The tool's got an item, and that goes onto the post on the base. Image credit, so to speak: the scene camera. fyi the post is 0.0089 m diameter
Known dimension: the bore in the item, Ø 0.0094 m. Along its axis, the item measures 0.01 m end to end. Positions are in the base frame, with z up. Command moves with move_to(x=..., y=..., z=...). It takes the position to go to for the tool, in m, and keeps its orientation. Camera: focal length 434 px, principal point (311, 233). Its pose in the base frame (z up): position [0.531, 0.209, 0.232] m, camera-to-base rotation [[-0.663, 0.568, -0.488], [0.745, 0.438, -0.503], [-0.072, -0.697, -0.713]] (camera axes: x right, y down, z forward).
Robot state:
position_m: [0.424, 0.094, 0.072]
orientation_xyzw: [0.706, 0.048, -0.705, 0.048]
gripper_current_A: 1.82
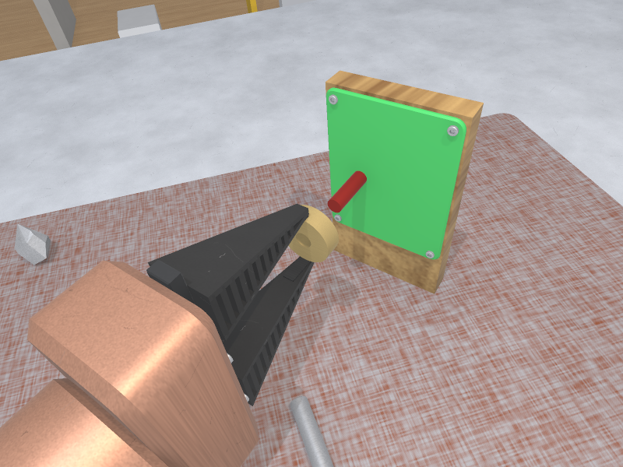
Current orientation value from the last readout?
[0.706, 0.048, -0.705, 0.048]

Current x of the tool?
0.424 m

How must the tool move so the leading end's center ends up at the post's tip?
move_to(x=0.405, y=0.091, z=0.072)
